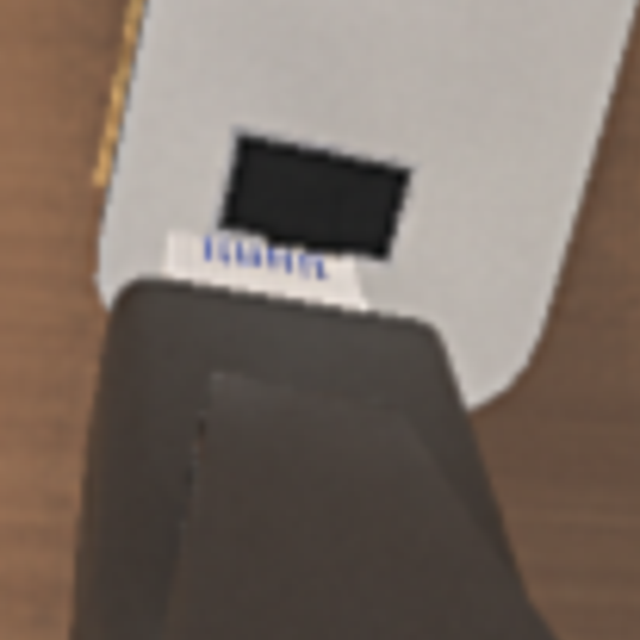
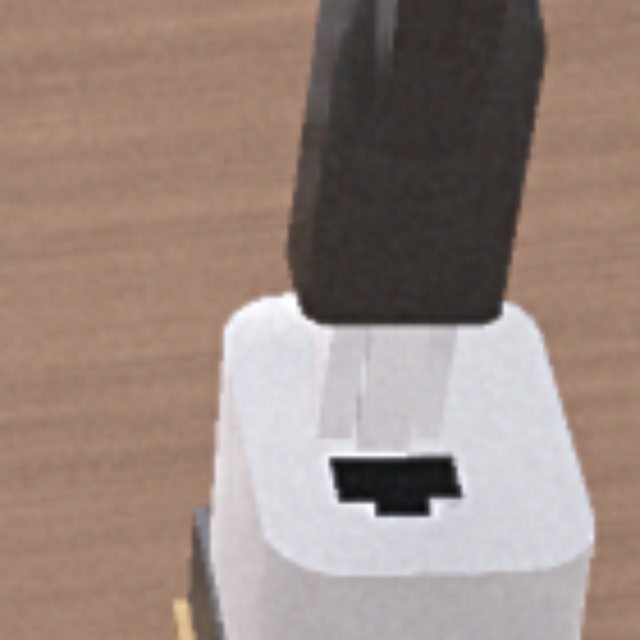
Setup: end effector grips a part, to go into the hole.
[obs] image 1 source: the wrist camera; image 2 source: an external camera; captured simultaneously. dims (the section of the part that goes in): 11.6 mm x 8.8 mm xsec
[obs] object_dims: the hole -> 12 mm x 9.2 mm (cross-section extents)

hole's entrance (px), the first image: [314, 198]
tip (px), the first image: [251, 292]
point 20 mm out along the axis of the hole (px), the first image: [326, 315]
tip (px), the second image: [372, 418]
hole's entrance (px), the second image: [396, 479]
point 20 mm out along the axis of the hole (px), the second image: [413, 307]
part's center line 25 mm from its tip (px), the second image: [406, 196]
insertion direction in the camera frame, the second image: [-0.01, 0.77, 0.64]
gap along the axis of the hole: 10.0 mm
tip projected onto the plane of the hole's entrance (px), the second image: [363, 503]
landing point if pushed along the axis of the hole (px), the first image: [251, 236]
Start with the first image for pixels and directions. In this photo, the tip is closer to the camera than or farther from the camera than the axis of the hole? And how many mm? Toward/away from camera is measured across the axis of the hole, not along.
farther, 2.5 mm
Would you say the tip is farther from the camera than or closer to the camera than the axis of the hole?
farther
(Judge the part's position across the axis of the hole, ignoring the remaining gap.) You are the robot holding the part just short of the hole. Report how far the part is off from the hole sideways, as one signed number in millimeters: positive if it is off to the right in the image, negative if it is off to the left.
-4.4 mm
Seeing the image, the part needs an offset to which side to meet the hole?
The right
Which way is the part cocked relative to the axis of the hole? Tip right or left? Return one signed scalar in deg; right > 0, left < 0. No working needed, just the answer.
-2
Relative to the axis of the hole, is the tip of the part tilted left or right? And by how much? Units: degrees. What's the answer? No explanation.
left, 2°
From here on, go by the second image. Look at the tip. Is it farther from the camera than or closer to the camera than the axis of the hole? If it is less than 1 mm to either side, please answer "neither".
closer
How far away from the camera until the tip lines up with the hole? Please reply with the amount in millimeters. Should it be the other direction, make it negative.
4.2
